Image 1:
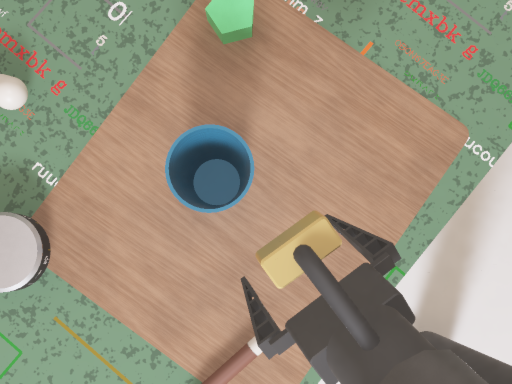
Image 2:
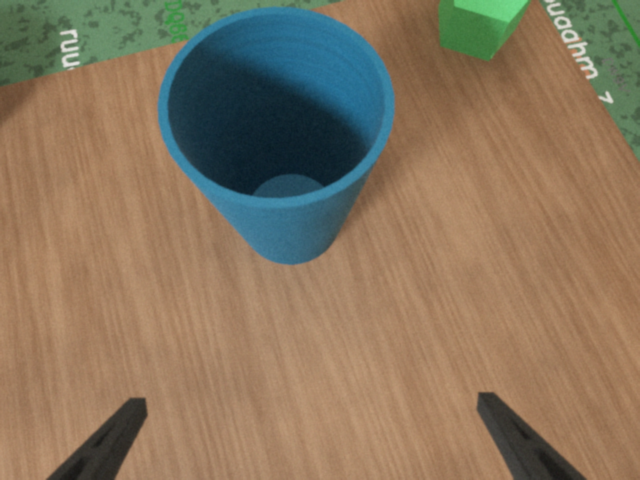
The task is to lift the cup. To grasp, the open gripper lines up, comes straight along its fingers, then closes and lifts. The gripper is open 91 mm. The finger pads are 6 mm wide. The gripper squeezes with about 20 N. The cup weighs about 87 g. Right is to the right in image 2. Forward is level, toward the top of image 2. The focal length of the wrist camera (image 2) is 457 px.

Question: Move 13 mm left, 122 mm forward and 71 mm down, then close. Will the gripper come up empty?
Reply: No.

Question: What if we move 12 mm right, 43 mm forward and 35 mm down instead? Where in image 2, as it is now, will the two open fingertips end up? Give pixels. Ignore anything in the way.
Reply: (225, 284) and (466, 281)

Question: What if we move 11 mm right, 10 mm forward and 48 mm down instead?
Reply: (223, 374) and (460, 370)
